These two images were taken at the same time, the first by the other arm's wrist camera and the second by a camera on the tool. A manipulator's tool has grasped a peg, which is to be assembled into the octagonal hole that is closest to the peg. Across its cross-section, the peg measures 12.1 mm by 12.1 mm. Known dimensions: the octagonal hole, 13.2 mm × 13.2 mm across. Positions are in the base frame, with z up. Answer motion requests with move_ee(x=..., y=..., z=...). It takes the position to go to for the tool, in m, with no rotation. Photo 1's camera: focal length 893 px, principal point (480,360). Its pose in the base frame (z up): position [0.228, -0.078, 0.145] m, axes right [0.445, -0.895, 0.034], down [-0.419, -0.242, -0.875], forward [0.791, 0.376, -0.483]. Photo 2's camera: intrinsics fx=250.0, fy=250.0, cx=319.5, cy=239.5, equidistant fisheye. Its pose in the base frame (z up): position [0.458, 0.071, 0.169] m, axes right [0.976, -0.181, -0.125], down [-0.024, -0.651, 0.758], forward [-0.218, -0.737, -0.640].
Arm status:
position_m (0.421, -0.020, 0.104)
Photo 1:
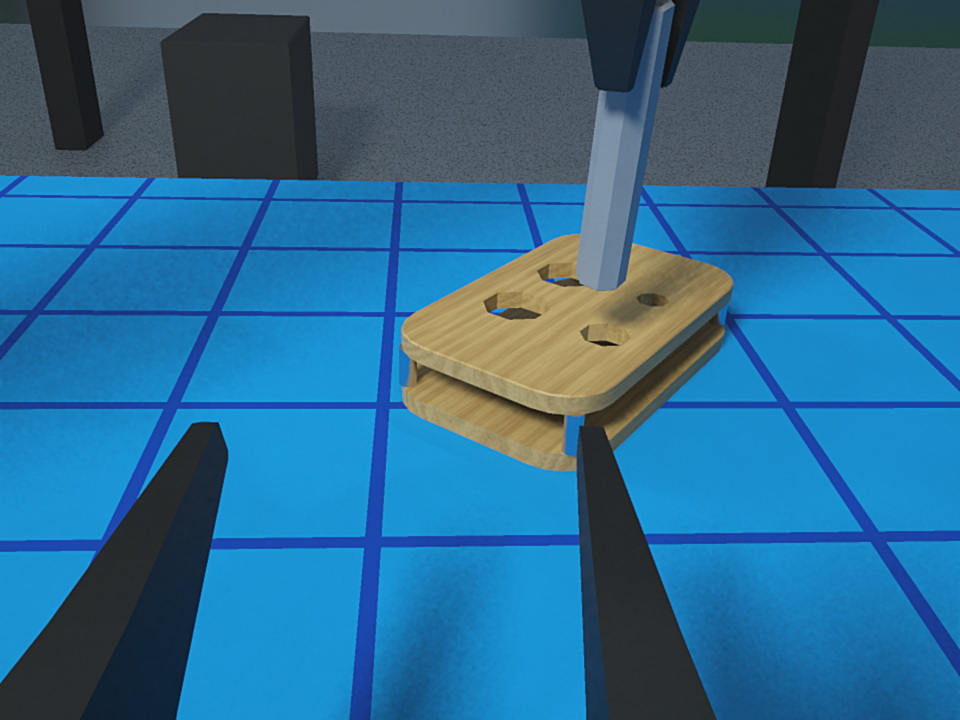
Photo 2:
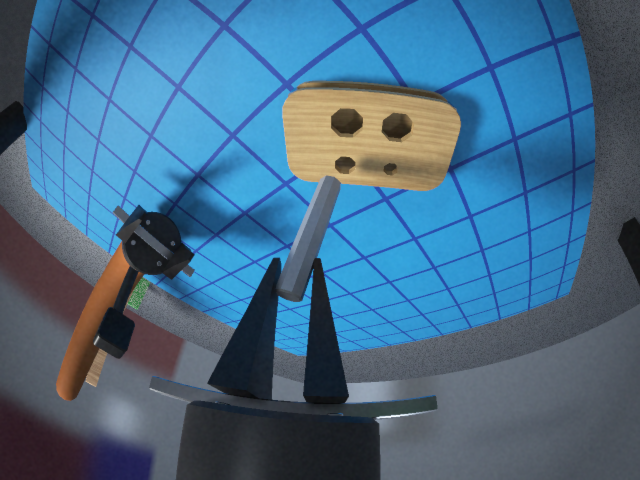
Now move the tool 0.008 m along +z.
move_ee(x=0.421, y=-0.020, z=0.112)
